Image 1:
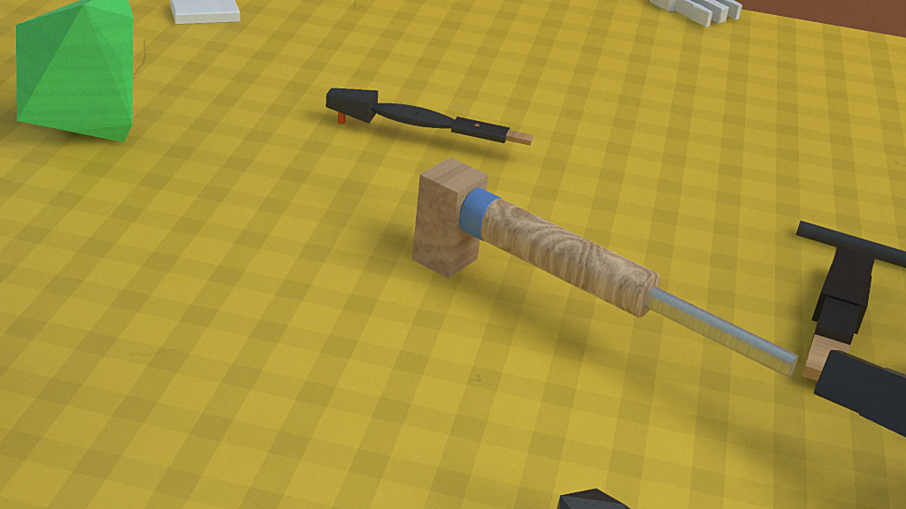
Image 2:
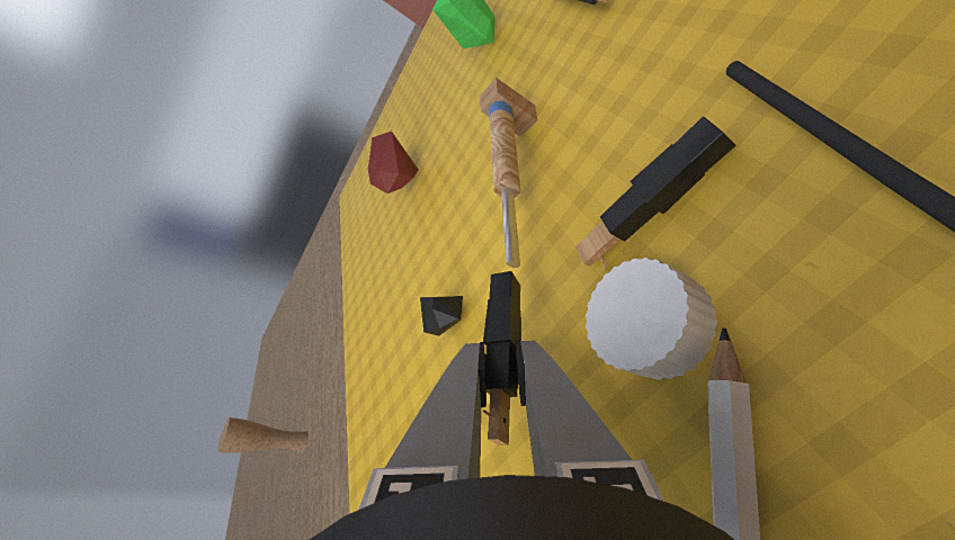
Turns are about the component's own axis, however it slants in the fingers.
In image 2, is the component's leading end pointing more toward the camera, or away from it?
Away
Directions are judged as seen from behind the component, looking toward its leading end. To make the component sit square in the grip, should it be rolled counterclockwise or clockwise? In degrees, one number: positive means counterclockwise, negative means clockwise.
-20
